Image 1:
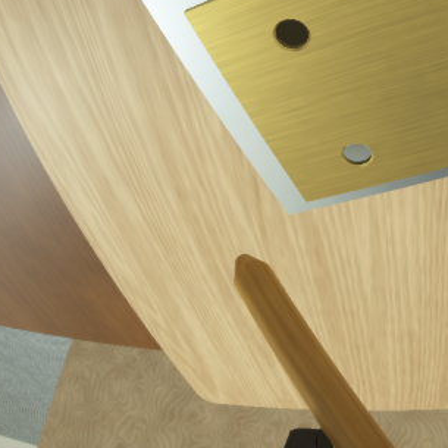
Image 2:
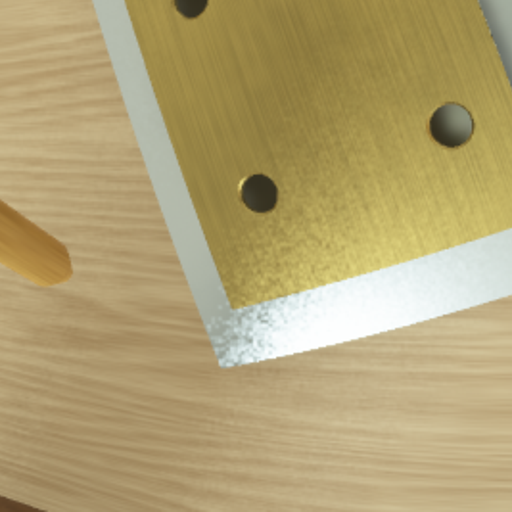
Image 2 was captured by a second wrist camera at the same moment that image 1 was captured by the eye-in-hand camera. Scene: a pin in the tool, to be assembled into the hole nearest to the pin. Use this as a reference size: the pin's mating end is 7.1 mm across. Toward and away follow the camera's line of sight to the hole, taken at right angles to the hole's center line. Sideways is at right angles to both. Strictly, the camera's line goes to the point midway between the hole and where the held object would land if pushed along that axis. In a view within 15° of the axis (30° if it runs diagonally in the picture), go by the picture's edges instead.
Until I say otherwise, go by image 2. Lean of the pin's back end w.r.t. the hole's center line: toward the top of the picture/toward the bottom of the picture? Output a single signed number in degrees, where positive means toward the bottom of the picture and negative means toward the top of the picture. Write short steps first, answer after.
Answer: Tip at (64, 273)
10 mm back along its center line: (25, 248)
If it were straight, that would be at (20, 290)
The difference has a component of 37.4 px toward the top of the picture
At about 7.35 px/mm, that's 37.4 / 7.35 = 5.1 mm
Its back end leans asin(5.1 / 10) = 31° that way, so its tip points toward the bottom of the picture
So: -31
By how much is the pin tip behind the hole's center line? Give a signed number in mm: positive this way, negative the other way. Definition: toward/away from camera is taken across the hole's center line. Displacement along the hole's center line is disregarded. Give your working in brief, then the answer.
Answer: Image 2: tip at (64, 273), hole at (258, 194)
Image 1: tip at (242, 259), hole at (291, 35)
Let g be the gap along the axis, d the offset away from image 2's camera, and s the offset downward in image 2
s ≈ -0.4 mm
In image 2 it looks 31.0 mm out along the axis: 0.44 g + 0.9 d = 31.0
In image 1 it looks 39.8 mm out along the axis: 0.54 g - 0.62 d + 0.57 s = 39.8
Solving: g = 72.8 mm, d = -1.1 mm
So: -1.1
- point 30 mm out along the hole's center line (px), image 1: (273, 104)
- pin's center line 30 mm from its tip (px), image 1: (328, 396)
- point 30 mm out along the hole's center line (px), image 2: (197, 220)
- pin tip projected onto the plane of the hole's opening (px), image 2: (260, 191)
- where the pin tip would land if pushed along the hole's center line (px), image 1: (294, 37)
